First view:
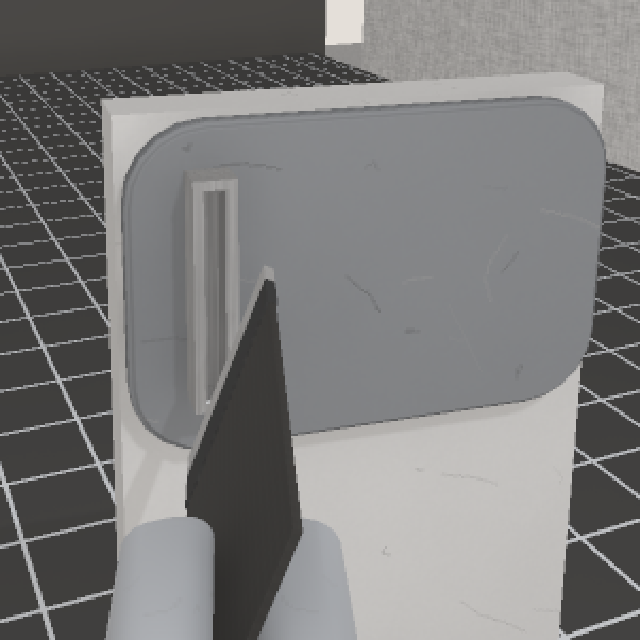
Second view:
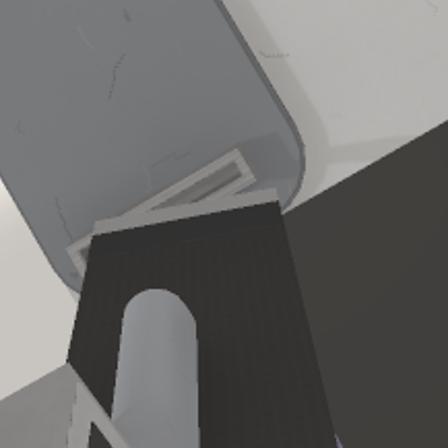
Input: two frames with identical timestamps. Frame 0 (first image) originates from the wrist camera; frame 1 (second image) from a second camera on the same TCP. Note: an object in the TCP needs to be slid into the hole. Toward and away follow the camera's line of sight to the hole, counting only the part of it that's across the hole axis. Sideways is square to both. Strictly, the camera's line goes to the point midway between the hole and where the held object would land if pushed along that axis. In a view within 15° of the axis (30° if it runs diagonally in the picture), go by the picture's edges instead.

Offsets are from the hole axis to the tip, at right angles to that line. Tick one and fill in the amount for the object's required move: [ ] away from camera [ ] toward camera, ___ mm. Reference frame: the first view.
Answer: Toward camera, 4.8 mm
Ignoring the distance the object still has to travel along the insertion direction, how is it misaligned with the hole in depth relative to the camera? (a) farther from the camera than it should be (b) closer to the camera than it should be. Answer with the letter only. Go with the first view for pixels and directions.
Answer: a
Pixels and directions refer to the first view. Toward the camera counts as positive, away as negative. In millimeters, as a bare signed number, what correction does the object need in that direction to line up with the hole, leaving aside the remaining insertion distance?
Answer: 4.8
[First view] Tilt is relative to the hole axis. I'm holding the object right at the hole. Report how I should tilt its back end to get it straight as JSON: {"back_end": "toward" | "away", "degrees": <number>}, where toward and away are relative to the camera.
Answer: {"back_end": "away", "degrees": 7}
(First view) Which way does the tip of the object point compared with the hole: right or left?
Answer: Right
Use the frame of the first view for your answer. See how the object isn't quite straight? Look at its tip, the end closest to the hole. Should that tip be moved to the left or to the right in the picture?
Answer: Left
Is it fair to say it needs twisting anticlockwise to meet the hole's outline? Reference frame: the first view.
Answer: Yes
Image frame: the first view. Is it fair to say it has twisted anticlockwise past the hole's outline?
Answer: No
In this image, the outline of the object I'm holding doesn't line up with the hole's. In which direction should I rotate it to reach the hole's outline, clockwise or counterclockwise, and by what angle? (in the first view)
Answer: Counterclockwise, 20°.
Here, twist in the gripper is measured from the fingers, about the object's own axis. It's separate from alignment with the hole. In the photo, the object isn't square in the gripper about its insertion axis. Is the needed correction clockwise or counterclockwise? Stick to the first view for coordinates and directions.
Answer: Counterclockwise
